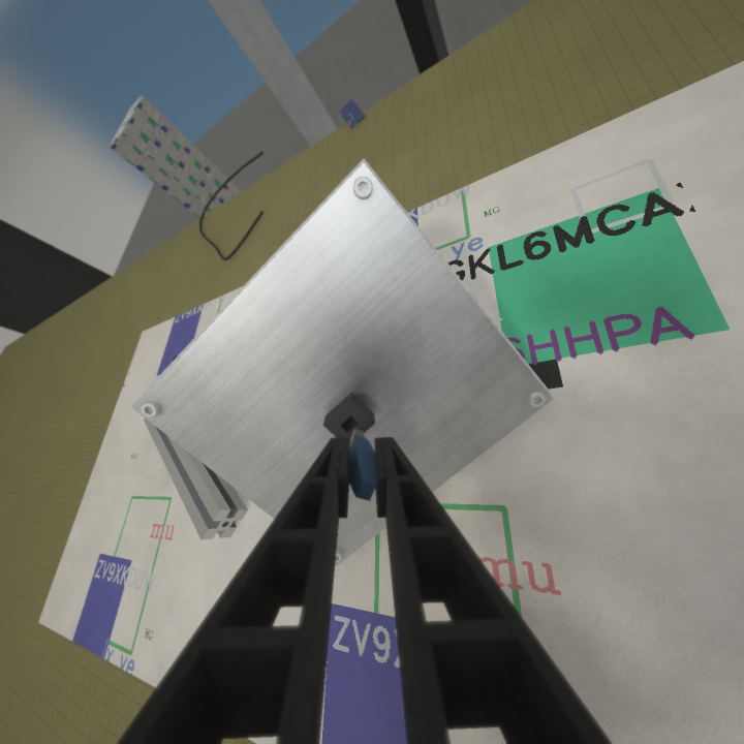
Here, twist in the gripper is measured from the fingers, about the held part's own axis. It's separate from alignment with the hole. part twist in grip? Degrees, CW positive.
+19.9°
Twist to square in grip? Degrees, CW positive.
-19.9°
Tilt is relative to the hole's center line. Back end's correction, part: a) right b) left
b
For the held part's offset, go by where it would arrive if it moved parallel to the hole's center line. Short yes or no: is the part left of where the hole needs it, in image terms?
No
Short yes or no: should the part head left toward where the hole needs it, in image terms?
Yes
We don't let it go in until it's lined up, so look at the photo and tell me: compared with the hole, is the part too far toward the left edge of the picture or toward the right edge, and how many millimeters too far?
Toward the right edge, 3.1 mm
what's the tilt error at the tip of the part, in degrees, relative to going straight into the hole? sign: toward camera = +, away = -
-5.8°
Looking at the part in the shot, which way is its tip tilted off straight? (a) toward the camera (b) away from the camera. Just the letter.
b
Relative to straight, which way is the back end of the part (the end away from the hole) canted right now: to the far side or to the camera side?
Camera side
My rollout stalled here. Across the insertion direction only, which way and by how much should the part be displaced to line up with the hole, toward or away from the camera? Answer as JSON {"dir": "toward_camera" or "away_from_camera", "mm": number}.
{"dir": "toward_camera", "mm": 4.3}
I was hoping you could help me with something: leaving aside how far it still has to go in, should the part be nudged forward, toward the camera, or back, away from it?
forward
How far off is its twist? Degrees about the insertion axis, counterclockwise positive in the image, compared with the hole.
+26.8
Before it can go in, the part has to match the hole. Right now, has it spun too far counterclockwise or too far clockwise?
counterclockwise
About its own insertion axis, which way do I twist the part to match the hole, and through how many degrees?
Clockwise, through 26.8 degrees.
